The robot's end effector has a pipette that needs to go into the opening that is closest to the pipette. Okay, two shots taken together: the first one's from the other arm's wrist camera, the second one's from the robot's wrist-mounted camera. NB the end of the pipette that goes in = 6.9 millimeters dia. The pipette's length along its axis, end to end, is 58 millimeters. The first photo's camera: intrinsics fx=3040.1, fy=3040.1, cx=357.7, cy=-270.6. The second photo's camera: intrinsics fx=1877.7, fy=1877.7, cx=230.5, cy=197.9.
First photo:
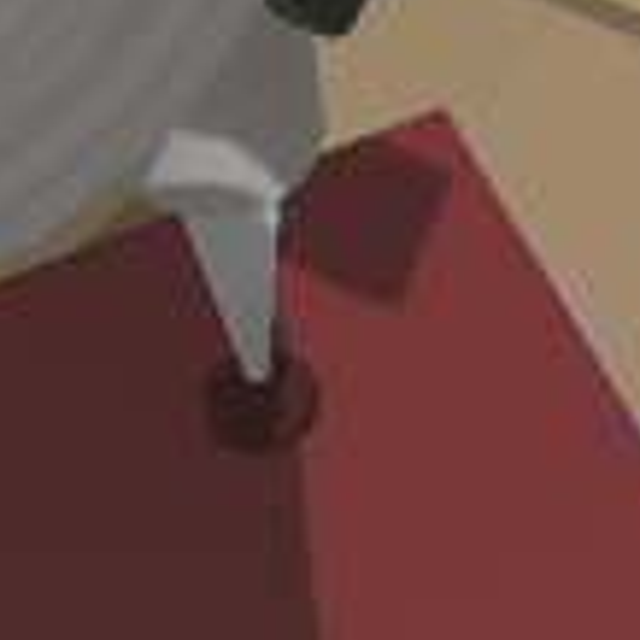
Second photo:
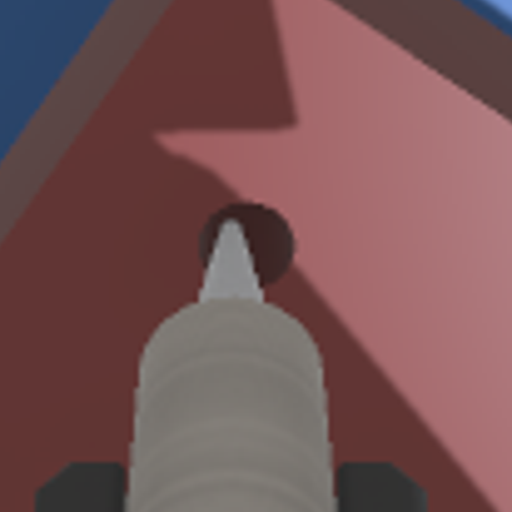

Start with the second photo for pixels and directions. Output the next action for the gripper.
Move the pipette 1.2 mm right and 1.6 mm away from the camera. Then push it straight in.
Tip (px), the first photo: [257, 372]
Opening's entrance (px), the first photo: [260, 401]
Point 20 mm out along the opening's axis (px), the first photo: [229, 197]
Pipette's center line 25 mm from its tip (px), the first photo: [215, 113]
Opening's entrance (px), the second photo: [246, 246]
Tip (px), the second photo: [231, 228]
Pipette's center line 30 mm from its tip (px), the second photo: [231, 430]
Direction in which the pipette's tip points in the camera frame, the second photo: [0.00, -0.39, 0.92]
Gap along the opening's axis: 0.2 mm
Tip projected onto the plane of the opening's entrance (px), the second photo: [231, 227]
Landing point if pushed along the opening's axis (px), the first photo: [257, 373]
